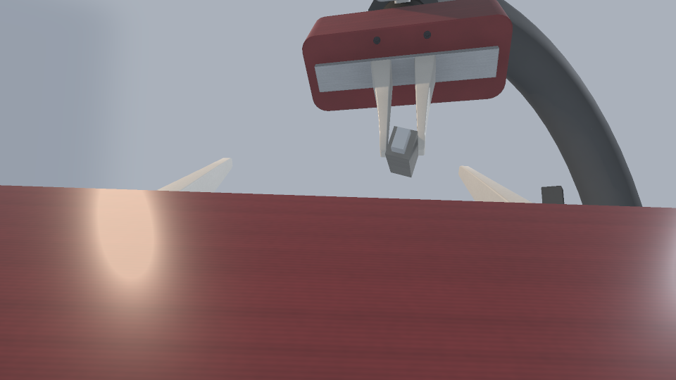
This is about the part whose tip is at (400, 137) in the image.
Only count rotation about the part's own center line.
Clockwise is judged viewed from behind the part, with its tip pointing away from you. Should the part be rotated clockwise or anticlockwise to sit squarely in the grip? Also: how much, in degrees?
Clockwise, 18.0 deg
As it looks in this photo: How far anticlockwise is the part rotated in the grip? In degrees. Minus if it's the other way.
-18.0
